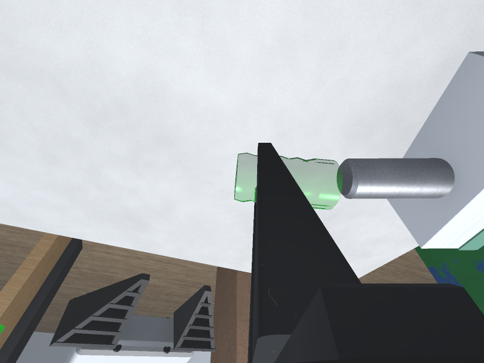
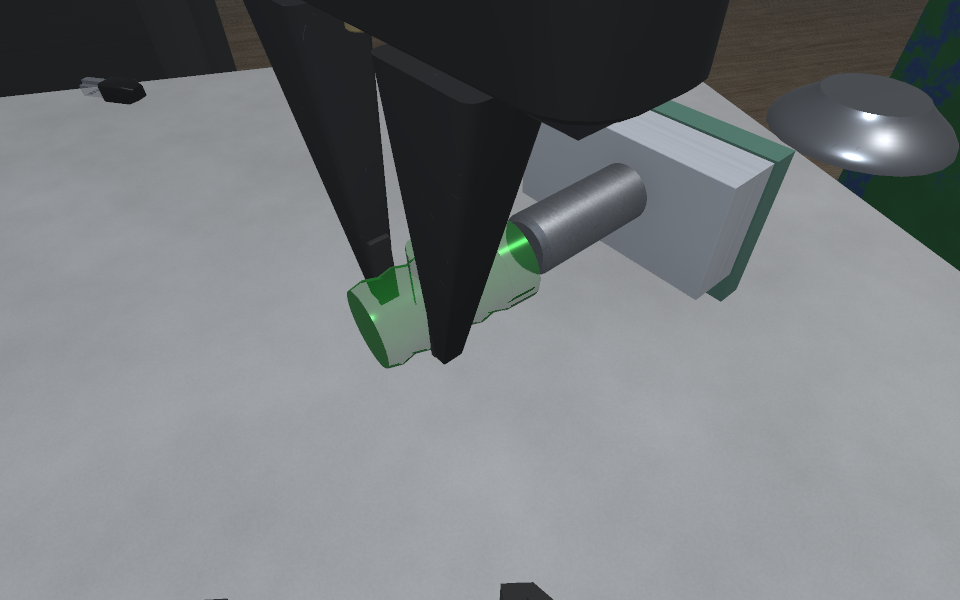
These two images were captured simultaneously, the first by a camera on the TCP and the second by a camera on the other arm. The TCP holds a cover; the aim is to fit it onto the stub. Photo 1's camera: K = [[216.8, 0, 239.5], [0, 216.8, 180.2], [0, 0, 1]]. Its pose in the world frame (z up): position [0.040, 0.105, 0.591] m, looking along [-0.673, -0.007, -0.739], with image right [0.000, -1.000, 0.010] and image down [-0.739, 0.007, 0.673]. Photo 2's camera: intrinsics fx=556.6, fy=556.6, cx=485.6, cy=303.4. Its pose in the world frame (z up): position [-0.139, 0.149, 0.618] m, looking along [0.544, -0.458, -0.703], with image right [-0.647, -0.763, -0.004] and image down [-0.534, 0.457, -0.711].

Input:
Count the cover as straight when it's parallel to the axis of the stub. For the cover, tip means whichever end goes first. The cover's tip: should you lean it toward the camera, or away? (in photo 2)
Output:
away
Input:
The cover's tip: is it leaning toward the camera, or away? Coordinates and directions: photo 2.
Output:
toward
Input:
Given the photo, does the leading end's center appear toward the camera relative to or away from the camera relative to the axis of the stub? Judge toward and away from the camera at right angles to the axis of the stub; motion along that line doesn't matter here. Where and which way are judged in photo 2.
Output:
toward
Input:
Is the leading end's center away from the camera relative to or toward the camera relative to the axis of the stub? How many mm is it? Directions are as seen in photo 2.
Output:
toward, 3.1 mm
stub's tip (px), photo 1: [344, 178]
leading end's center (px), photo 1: [329, 184]
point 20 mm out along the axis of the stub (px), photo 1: [307, 178]
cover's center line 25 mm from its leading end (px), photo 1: [284, 180]
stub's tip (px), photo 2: [524, 246]
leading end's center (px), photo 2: [513, 257]
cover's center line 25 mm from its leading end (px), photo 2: [446, 290]
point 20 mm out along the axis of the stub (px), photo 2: [476, 273]
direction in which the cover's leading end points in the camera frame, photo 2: [0.82, -0.43, 0.38]
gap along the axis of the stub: 7.3 mm
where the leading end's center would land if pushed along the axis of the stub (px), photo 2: [530, 248]
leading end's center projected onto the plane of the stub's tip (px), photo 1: [343, 184]
